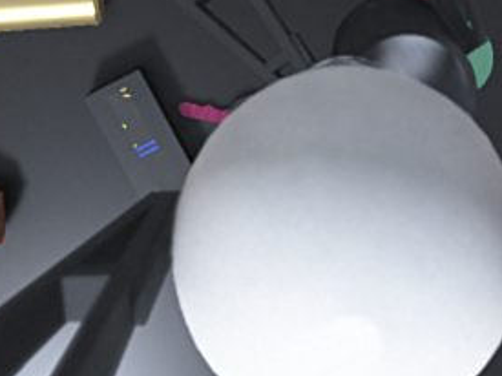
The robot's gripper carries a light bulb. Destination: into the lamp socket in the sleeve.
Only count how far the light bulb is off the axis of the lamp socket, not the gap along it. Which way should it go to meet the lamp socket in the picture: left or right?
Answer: Right

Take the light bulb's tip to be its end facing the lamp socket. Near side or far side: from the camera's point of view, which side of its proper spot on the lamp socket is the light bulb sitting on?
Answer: Far side
